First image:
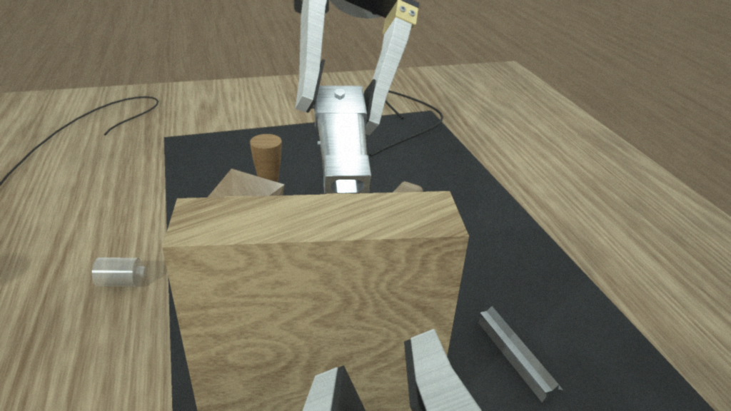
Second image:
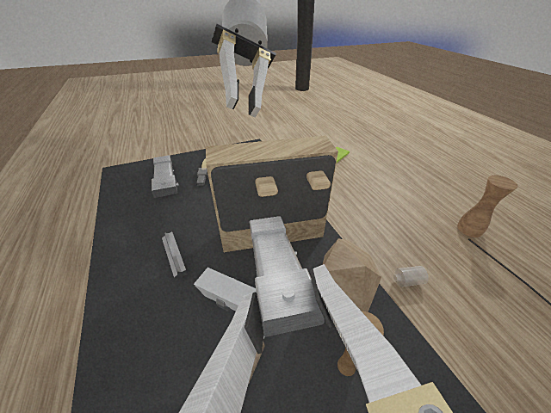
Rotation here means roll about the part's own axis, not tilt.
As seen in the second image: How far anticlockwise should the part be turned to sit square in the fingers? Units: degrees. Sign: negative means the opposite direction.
20.5
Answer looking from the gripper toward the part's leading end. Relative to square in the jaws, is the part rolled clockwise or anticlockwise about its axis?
Clockwise
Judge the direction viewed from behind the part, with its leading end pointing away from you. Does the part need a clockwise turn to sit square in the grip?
No
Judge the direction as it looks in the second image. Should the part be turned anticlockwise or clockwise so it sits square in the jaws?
Anticlockwise
